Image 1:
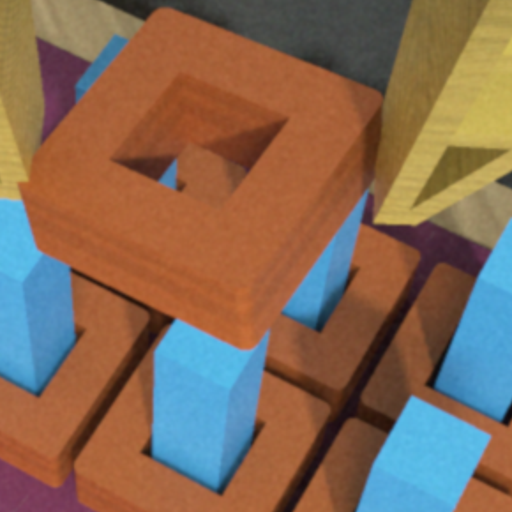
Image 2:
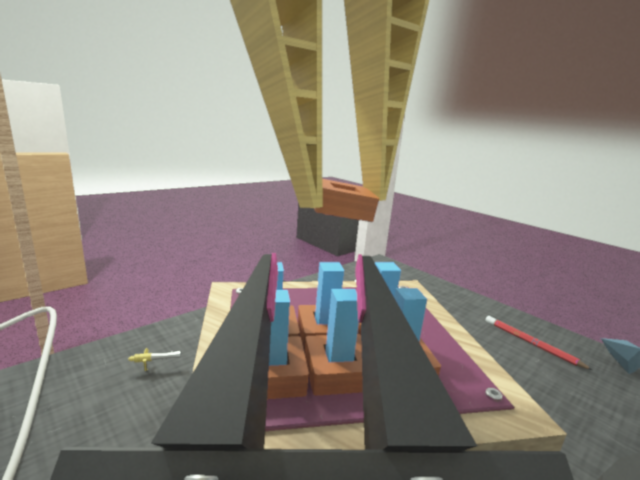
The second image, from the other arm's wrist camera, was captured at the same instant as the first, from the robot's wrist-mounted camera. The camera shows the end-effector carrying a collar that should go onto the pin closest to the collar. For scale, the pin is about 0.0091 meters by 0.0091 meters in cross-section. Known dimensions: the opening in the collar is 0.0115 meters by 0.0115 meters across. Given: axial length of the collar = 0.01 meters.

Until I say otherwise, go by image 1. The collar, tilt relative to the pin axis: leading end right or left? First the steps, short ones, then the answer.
Leading end at [207, 207]
10 mm back along its center line: [199, 137]
If it were straight, that would be at [212, 143]
The difference has a component of 14.2 px left
At about 11.59 px/mm, that's 14.2 / 11.59 = 1.2 mm
Its top leans asin(1.2 / 10) = 7° that way, so its leading end points right
Final answer: Right
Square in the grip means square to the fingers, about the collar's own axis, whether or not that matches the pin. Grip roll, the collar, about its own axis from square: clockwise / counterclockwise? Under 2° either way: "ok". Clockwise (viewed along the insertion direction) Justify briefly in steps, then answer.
Across its leading end, its midline runs from [102, 159] to [320, 258]
Square in the fingers, that would run from [81, 209] to [337, 206]
So it's rolled about 29° clockwise
Final answer: Clockwise
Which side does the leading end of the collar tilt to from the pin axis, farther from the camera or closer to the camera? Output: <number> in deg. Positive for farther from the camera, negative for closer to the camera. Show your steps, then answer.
Leading end at [207, 207]
10 mm back along its center line: [199, 137]
If it were straight, that would be at [212, 143]
The difference has a component of 5.4 px farther from the camera
At about 9.45 px/mm, that's 5.4 / 9.45 = 0.6 mm
Its top leans asin(0.6 / 10) = 3° that way, so its leading end points closer to the camera
Final answer: -3
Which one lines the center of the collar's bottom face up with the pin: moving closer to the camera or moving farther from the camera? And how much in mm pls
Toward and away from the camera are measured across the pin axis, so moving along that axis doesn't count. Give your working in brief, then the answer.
Image 1: leading end at [207, 207], pin at [212, 338]
Image 2: leading end at [339, 210], pin at [331, 266]
Let g be the gap along the axis, d the offset away from image 1's camera, and s the offset to the right in image 1
s ≈ -1.6 mm
In image 1 it looks 11.9 mm out along the axis: 0.48 g + 0.88 d + 0.01 s = 11.9
In image 2 it looks 23.6 mm out along the axis: 0.92 g - 0.3 d - 0.25 s = 23.6
Solving: g = 25.2 mm, d = -0.2 mm
Final answer: 0.2 mm farther
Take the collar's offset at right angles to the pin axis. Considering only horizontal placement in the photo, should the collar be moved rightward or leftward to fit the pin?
It should be moved rightward.
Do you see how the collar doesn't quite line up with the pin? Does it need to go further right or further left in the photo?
It needs to go further right.
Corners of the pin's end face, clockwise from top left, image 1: [196, 287], [270, 324], [229, 390], [154, 351]
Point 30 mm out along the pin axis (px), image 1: [228, 177]
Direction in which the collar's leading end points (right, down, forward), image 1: [0.12, 0.52, 0.85]
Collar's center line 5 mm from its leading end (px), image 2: [342, 198]
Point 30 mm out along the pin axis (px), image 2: [337, 199]
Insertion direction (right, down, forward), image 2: [-0.08, 0.94, 0.33]
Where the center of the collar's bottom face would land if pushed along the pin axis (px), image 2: [334, 265]
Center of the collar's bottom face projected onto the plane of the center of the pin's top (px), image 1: [197, 338]
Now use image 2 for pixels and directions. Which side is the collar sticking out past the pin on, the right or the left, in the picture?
right
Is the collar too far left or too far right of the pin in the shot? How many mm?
Right, 1.1 mm
